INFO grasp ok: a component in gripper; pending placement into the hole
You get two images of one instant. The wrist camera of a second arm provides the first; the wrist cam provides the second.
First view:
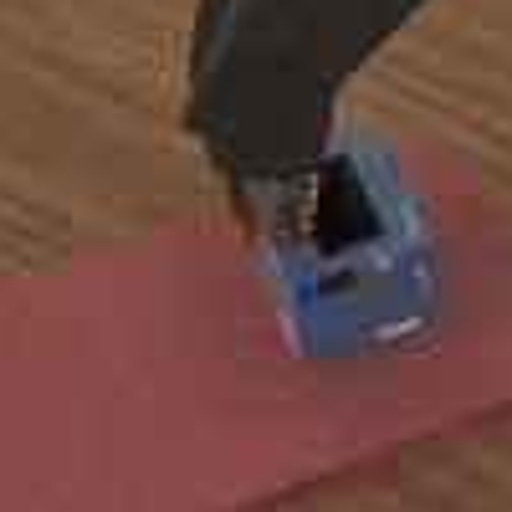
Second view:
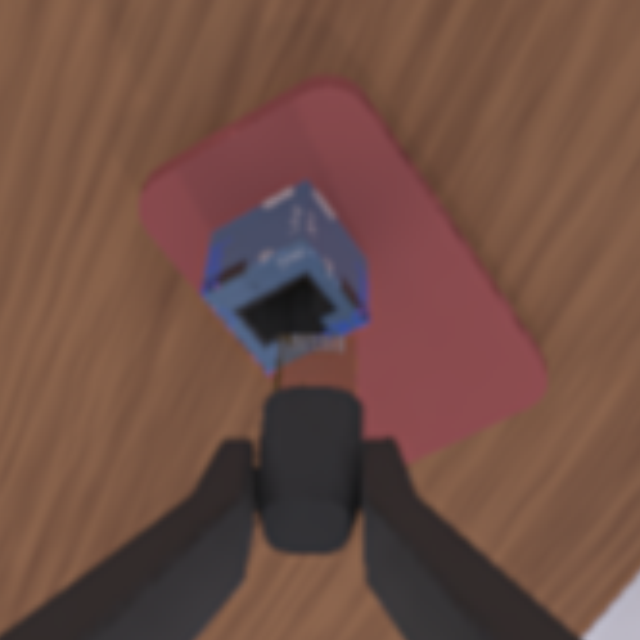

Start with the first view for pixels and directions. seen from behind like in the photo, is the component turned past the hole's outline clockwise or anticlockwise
clockwise
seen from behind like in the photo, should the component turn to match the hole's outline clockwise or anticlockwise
anticlockwise
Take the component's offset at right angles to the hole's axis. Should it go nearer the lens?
No
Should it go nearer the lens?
No
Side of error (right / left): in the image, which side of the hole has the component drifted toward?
Left
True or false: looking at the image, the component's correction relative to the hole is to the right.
True
